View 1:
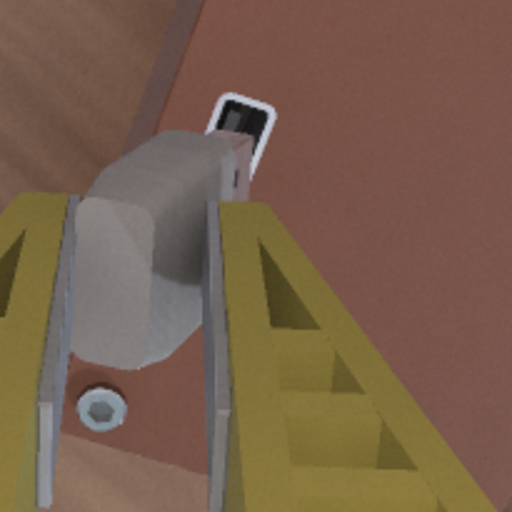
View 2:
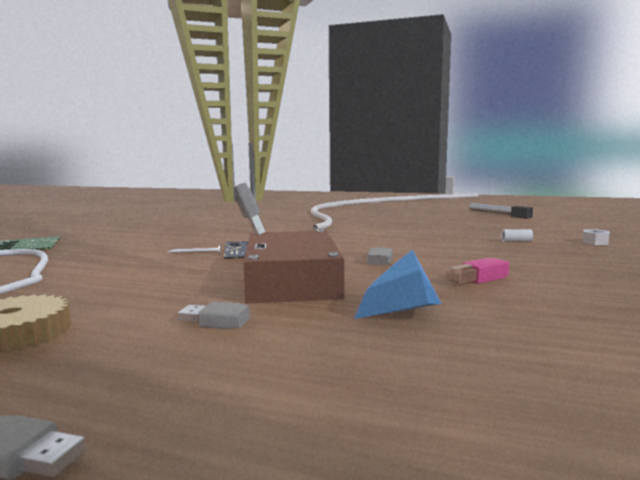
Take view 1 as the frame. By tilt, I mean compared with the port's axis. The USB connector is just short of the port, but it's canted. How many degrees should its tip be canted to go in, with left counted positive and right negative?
+19°
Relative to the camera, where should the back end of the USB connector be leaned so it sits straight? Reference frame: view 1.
Away from the camera
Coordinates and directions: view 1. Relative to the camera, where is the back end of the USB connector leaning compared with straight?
Toward the camera
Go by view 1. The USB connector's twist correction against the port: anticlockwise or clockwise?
The twist correction is clockwise.
